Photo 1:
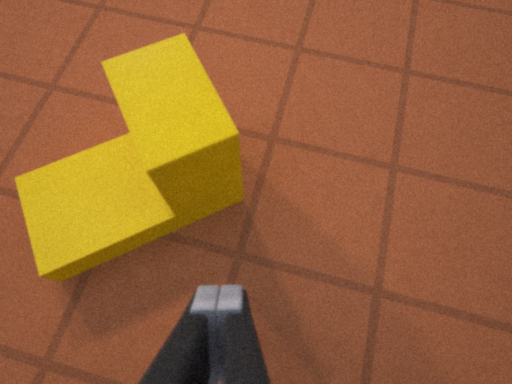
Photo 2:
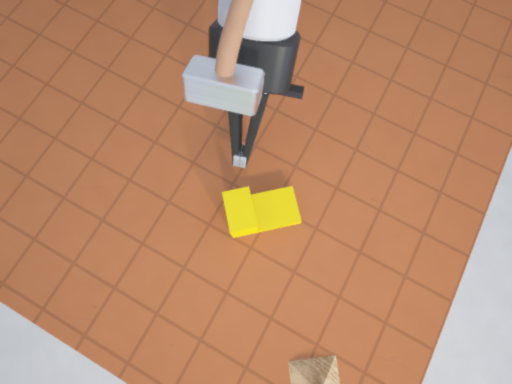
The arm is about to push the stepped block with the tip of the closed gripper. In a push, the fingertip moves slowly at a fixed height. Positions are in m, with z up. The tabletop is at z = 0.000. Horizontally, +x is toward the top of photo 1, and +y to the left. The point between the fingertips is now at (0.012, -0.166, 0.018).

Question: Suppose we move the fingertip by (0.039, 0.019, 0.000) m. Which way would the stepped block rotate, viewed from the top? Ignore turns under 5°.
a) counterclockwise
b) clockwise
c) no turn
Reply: c

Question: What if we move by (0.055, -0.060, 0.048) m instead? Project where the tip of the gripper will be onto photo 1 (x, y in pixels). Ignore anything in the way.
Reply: (454, 78)
